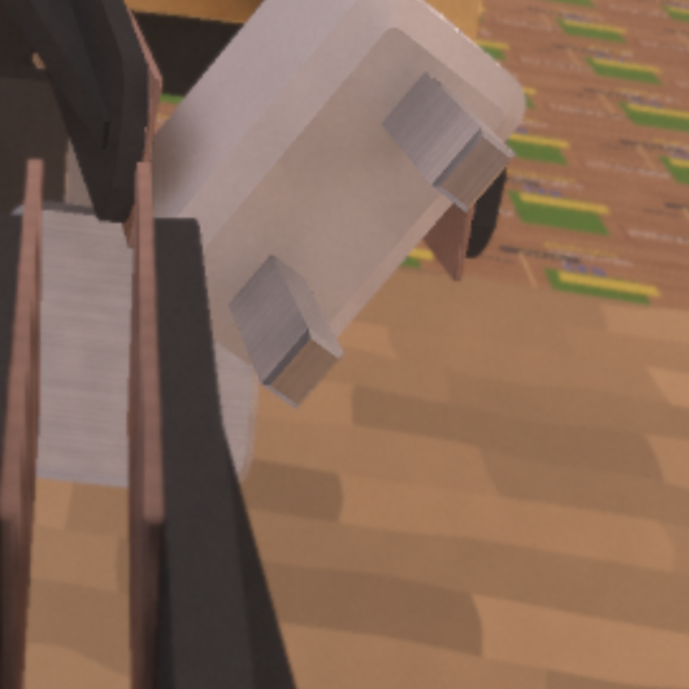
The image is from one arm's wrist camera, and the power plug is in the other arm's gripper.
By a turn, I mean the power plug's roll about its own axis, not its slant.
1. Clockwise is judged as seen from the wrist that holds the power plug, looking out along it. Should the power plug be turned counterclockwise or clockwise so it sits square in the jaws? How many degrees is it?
clockwise, 30°
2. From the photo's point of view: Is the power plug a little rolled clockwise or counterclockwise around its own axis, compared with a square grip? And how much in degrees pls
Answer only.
clockwise, 30°
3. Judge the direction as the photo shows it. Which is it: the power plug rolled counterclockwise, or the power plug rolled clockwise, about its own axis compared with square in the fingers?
clockwise
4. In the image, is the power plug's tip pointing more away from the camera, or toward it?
toward
